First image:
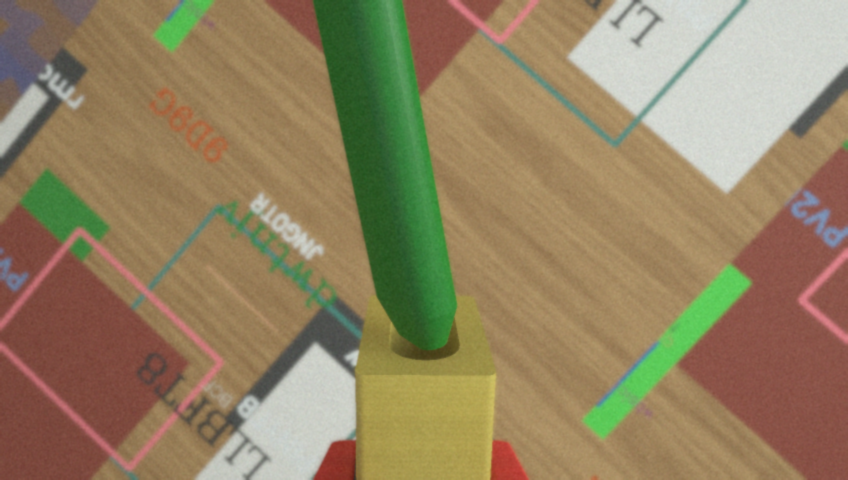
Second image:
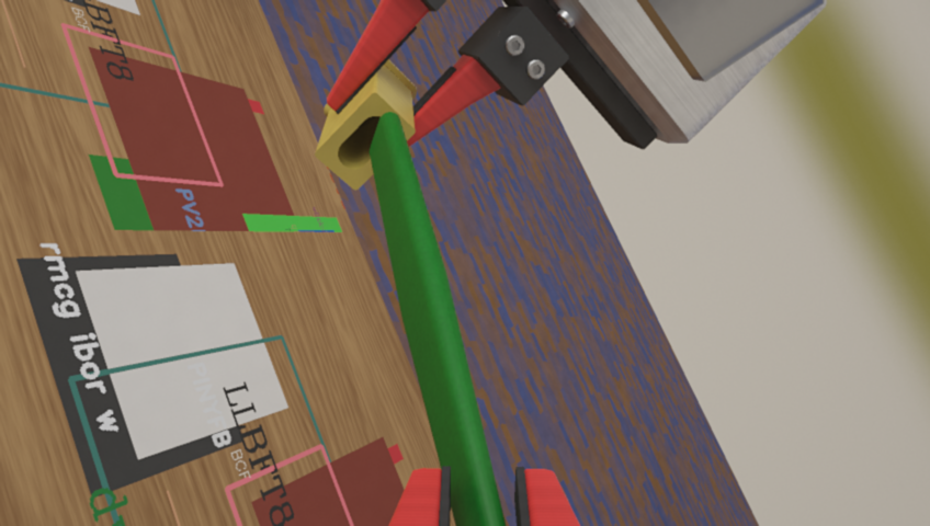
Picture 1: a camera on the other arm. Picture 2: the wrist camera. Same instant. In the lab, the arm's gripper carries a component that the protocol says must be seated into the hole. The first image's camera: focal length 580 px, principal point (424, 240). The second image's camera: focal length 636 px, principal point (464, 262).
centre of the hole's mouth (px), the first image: (423, 328)
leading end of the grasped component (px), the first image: (421, 336)
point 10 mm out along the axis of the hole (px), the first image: (425, 241)
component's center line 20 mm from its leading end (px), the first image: (381, 136)
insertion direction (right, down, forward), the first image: [-0.02, 0.97, 0.26]
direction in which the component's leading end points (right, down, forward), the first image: [0.18, 0.96, 0.23]
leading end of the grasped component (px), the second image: (382, 129)
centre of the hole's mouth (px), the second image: (364, 143)
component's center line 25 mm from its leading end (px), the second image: (396, 185)
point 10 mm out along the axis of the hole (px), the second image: (362, 157)
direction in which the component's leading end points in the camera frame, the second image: [-0.21, -0.61, 0.76]
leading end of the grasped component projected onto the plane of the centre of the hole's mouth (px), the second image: (382, 127)
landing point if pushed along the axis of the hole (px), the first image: (421, 351)

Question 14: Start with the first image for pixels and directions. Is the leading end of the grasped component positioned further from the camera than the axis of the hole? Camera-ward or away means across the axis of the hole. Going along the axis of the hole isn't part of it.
no

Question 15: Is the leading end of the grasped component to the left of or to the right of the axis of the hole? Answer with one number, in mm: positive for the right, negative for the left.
0

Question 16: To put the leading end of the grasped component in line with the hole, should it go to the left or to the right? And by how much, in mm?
0 mm

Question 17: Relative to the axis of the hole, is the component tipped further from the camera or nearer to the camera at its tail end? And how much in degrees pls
1° further

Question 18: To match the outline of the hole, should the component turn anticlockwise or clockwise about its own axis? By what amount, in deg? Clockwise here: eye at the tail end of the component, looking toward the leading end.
26° clockwise

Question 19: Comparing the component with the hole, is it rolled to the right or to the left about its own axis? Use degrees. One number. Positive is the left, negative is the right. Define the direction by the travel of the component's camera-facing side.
-26

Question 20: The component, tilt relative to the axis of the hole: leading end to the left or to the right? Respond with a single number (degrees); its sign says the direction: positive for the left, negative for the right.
-12

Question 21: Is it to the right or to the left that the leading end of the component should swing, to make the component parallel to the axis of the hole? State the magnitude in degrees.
12° left

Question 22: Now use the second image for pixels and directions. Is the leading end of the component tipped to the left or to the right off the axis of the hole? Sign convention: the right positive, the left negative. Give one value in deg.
-8

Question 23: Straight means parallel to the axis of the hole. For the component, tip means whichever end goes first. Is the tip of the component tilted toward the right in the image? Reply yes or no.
no

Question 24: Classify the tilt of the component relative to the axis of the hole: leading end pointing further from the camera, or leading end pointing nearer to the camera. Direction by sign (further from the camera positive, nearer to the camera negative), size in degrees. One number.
-8

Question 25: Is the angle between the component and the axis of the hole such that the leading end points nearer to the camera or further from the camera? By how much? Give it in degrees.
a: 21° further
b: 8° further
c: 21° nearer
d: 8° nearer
d
